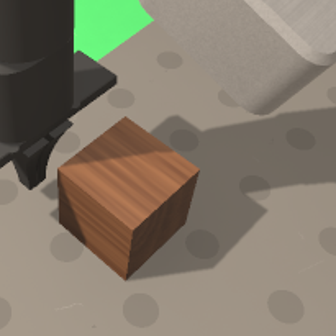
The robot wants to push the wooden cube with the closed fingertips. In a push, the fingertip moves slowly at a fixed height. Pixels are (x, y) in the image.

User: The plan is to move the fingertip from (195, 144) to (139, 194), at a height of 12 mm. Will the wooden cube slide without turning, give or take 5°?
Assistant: Yes.
